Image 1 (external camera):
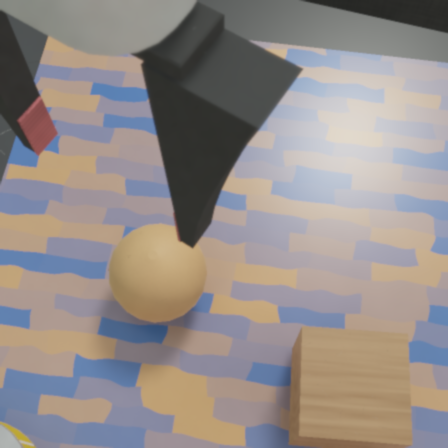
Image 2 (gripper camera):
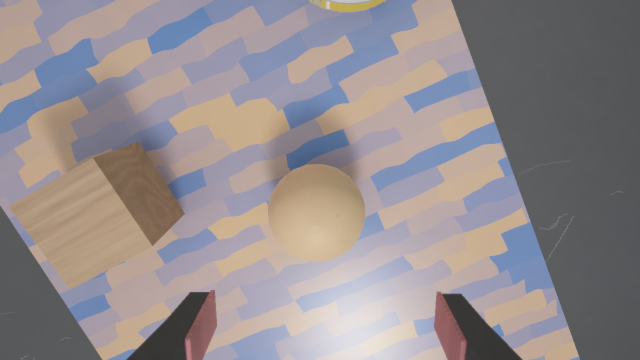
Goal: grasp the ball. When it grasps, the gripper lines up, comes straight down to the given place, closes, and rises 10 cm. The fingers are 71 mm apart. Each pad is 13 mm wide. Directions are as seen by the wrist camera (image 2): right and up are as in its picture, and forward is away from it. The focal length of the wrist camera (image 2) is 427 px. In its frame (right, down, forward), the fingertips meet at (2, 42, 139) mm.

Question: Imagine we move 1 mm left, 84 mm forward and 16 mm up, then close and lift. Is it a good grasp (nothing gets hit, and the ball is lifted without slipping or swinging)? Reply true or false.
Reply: false

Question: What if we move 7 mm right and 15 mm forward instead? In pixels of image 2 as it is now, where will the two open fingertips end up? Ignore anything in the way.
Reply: (245, 296) and (443, 297)

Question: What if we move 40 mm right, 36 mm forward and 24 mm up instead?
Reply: (334, 224) and (509, 225)

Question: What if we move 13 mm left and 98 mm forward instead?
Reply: (234, 254) and (362, 255)

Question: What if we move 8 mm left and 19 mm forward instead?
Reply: (207, 292) and (400, 293)
